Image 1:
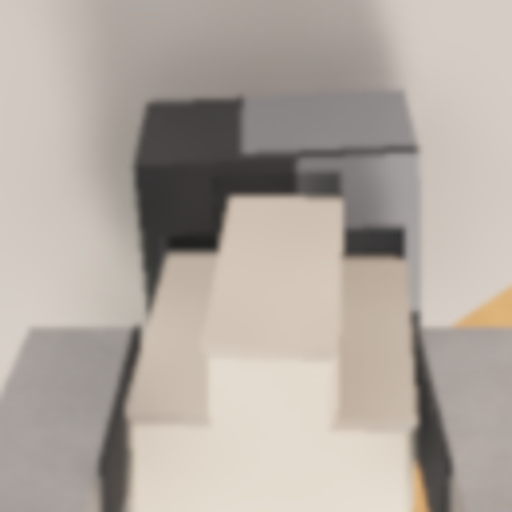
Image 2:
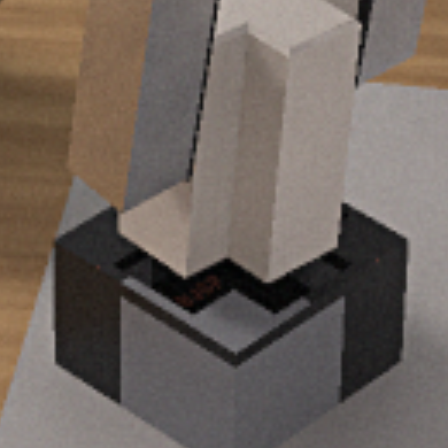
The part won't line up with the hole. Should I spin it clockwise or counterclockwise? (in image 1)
Spin it 3° counterclockwise.
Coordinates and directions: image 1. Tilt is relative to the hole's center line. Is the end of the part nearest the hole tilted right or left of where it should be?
right
